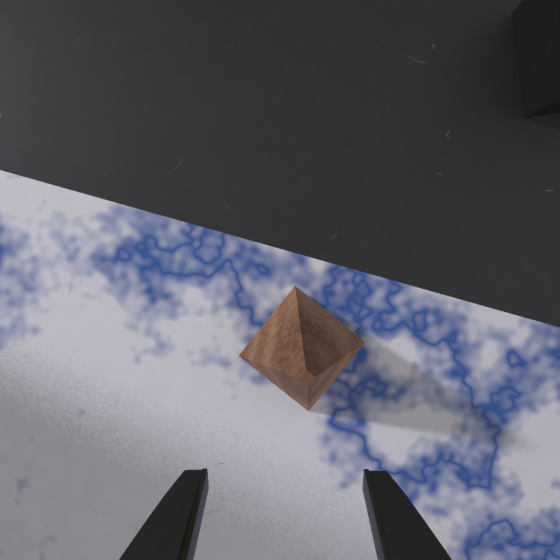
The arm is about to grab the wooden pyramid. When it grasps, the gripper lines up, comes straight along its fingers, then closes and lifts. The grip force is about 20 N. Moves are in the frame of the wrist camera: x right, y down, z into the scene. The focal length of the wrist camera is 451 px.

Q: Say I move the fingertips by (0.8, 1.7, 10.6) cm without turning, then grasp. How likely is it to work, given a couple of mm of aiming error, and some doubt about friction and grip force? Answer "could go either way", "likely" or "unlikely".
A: unlikely
